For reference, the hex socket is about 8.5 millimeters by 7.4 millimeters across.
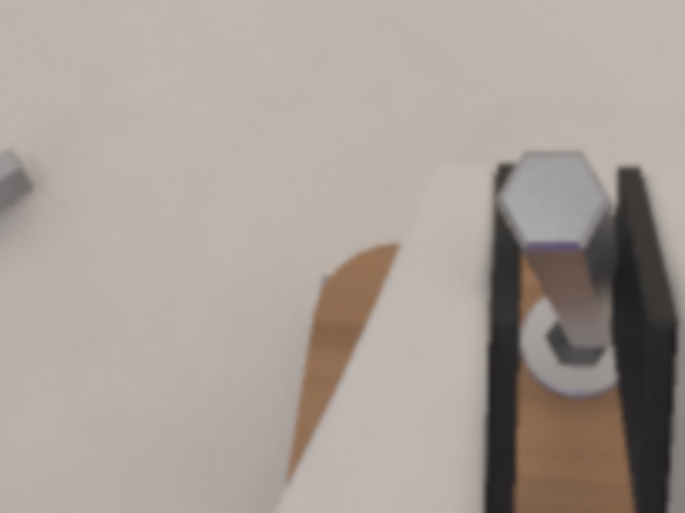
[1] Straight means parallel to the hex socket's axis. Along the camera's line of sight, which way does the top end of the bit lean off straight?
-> Toward the camera
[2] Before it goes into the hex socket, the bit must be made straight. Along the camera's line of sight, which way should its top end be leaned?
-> Away from the camera
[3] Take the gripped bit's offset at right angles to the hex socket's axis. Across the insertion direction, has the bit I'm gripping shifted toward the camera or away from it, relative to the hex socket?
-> It has shifted toward the camera.
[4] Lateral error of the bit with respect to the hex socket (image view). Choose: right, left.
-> Right
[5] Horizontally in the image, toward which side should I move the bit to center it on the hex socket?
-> The left.
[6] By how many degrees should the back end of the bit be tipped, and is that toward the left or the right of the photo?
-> 3°, toward the right.
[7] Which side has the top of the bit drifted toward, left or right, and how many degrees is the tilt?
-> Left, 3°
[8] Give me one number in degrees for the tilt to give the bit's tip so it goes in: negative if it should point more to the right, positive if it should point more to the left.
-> +3°
